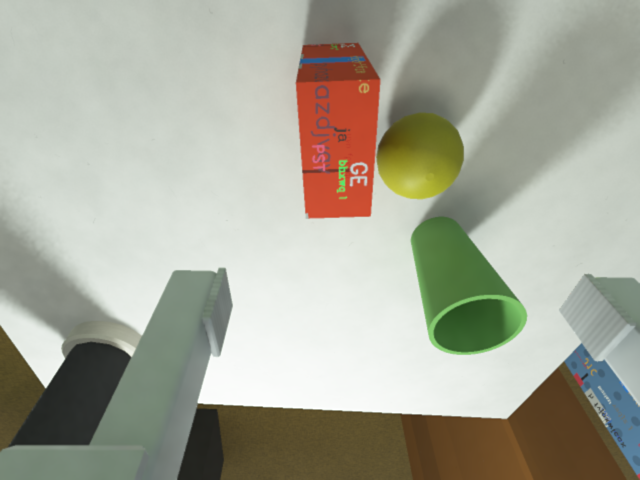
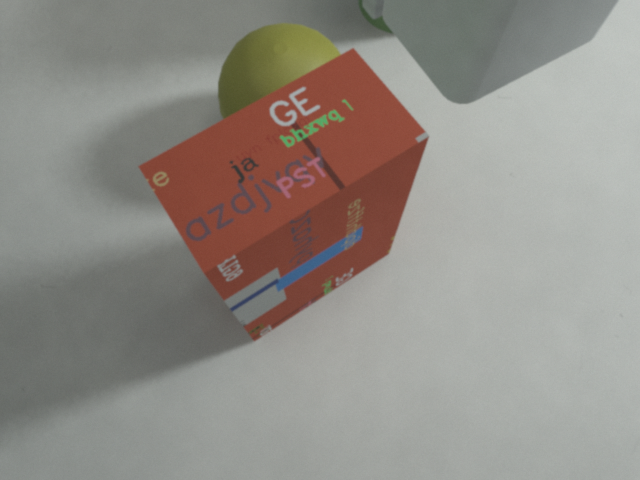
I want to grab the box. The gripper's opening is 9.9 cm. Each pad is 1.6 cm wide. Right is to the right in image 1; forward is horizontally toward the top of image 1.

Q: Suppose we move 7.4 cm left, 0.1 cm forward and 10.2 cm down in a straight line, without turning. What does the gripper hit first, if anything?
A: The box
